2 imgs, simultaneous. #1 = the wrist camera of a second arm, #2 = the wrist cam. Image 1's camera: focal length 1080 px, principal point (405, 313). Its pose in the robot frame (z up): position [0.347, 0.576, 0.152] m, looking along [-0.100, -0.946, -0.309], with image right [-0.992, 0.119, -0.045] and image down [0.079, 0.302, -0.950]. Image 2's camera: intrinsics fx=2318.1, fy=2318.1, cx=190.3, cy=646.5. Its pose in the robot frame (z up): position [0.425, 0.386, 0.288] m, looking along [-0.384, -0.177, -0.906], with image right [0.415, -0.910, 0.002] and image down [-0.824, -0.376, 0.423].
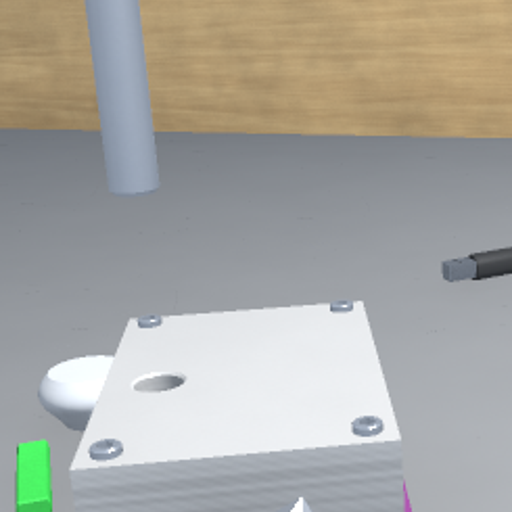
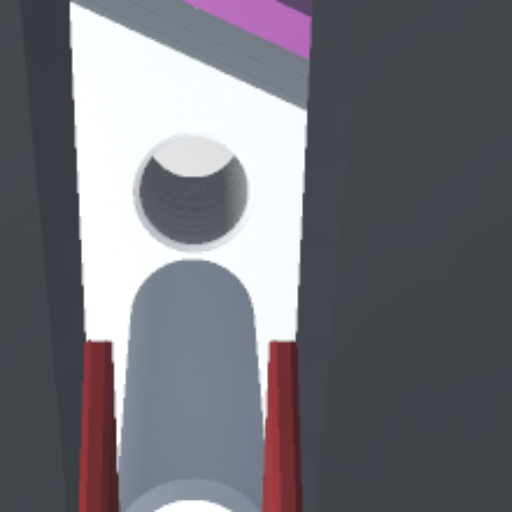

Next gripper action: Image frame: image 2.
It's lined up and straight, so push it straight in.
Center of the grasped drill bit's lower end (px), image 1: (135, 193)
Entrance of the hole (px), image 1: (158, 381)
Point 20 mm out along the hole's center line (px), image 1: (147, 289)
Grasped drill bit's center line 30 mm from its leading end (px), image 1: (116, 35)
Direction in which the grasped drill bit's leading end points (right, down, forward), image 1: [0.04, 0.95, 0.31]
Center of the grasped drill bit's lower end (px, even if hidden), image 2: (192, 315)
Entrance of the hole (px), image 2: (194, 192)
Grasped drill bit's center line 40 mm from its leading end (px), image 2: (192, 503)
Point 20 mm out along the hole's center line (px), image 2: (194, 249)
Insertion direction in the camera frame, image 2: [0.00, -0.42, 0.91]
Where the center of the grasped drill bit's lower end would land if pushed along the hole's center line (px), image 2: (191, 191)
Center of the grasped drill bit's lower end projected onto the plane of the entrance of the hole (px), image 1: (158, 382)
